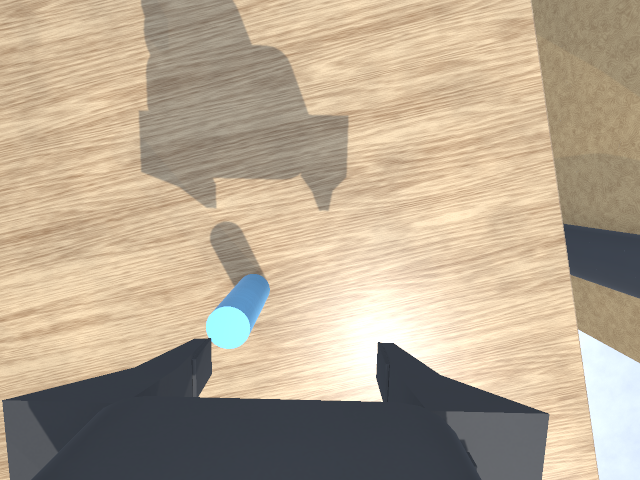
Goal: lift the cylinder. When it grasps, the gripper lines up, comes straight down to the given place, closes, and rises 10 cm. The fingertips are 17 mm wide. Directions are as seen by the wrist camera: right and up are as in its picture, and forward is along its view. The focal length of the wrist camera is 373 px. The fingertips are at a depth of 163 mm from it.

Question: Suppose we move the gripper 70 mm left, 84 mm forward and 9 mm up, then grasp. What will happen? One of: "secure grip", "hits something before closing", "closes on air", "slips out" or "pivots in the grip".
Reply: hits something before closing

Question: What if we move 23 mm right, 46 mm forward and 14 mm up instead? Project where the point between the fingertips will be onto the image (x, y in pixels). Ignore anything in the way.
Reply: (341, 306)

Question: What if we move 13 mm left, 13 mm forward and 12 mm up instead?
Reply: (268, 323)

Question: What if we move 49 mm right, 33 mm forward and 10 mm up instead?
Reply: (392, 319)

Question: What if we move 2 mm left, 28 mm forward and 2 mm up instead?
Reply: (294, 336)

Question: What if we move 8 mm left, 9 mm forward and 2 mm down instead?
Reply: (278, 357)

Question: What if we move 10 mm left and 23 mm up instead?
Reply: (271, 305)

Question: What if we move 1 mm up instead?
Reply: (294, 356)
